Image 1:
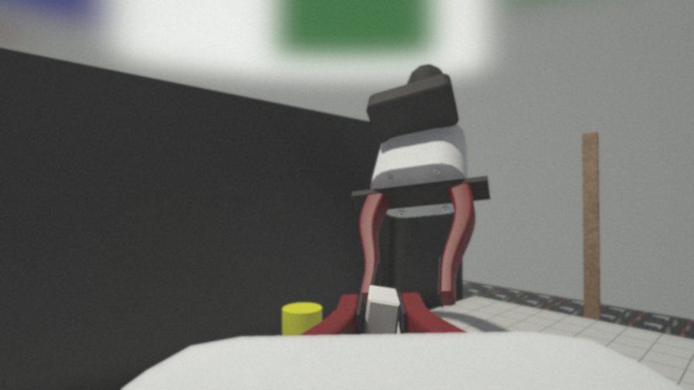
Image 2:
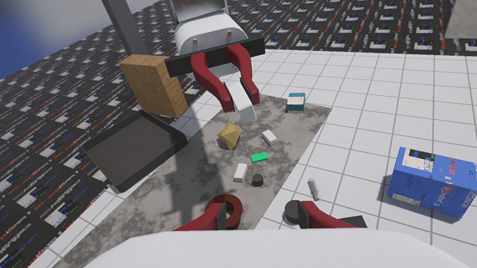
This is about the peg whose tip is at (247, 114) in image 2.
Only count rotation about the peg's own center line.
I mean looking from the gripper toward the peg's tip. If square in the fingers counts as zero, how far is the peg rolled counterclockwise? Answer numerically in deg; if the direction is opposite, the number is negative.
-10
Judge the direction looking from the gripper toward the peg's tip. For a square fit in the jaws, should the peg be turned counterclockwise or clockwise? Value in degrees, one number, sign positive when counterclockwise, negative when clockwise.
10
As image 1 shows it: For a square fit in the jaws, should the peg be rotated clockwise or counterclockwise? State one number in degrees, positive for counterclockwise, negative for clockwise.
10
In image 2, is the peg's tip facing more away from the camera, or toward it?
toward
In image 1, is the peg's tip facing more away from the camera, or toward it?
away
